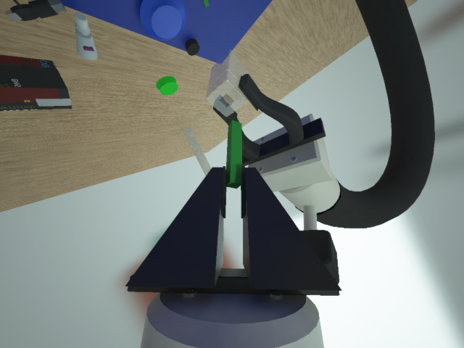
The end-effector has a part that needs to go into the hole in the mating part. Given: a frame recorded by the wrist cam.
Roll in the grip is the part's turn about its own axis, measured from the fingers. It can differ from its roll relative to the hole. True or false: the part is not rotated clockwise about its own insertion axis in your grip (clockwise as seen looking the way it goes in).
False
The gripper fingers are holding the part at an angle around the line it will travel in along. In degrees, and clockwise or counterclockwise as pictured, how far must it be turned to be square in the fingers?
23 degrees, counterclockwise
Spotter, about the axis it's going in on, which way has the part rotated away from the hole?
Counterclockwise
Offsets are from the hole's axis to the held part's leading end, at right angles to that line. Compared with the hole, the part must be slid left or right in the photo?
Left
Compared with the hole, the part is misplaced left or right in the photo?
Right
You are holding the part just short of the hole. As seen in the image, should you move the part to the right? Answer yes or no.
No
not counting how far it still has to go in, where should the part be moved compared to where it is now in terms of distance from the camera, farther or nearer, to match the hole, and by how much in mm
nearer, 6.2 mm
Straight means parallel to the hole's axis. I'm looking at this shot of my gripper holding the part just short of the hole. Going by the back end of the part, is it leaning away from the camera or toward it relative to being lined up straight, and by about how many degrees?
Toward the camera, 3°
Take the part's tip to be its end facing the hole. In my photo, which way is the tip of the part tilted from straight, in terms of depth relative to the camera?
Away from the camera
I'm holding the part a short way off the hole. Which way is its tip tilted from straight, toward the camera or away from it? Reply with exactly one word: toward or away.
away
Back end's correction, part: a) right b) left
b
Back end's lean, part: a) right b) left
a
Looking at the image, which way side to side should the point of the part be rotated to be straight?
Right
